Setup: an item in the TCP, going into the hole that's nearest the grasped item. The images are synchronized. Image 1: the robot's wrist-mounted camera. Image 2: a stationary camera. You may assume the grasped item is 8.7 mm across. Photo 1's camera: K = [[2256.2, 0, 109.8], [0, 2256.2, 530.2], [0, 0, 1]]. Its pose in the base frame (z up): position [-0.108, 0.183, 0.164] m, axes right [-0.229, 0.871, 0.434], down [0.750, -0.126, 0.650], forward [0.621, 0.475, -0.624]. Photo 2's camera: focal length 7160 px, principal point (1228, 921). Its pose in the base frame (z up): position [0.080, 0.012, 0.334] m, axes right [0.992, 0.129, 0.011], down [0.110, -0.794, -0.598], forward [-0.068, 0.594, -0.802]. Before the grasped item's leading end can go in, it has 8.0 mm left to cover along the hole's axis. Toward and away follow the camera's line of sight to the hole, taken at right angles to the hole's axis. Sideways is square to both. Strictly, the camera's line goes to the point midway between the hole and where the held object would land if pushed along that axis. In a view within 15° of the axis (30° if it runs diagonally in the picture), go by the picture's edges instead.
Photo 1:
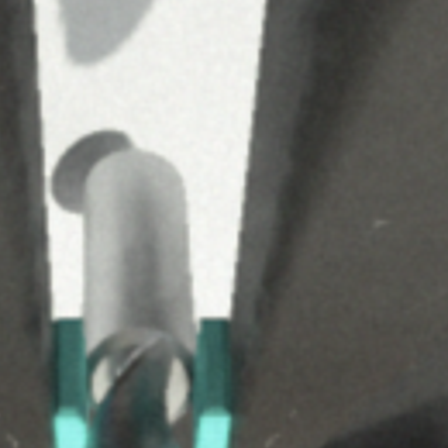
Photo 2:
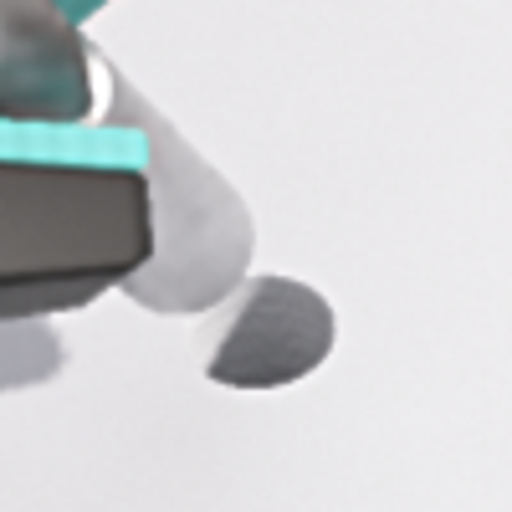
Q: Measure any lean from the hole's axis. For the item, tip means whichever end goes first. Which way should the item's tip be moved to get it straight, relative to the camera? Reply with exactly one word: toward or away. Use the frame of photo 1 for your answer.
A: toward
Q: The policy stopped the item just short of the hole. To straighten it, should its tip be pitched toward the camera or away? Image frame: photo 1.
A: Its tip should be pitched toward the camera.
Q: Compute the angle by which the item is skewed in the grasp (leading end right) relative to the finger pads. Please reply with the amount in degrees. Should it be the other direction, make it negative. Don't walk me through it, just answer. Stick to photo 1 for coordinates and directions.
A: 0
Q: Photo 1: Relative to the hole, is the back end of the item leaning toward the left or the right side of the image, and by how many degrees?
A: Toward the left side, 16 degrees
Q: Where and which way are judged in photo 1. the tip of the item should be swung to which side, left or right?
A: left
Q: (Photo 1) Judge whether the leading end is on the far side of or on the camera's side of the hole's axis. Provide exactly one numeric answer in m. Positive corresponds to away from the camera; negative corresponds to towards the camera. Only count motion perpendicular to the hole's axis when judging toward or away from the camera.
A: -0.0031
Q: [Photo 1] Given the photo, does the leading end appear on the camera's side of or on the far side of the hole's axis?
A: camera's side
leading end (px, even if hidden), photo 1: (134, 191)
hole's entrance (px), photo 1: (95, 172)
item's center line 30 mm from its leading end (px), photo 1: (139, 372)
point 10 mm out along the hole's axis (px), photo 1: (145, 236)
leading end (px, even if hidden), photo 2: (185, 246)
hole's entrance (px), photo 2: (260, 331)
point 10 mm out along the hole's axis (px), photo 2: (243, 215)
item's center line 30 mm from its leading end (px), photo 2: (32, 96)
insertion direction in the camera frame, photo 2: [-0.01, 0.60, 0.80]
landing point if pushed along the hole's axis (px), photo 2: (199, 338)
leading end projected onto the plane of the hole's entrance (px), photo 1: (94, 140)
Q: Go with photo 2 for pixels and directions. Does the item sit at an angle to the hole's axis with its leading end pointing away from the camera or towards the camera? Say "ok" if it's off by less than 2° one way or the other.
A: away
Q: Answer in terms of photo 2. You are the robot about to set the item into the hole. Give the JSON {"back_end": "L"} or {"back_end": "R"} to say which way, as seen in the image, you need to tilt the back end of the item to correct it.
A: {"back_end": "R"}
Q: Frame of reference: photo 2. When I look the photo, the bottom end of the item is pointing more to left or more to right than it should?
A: right
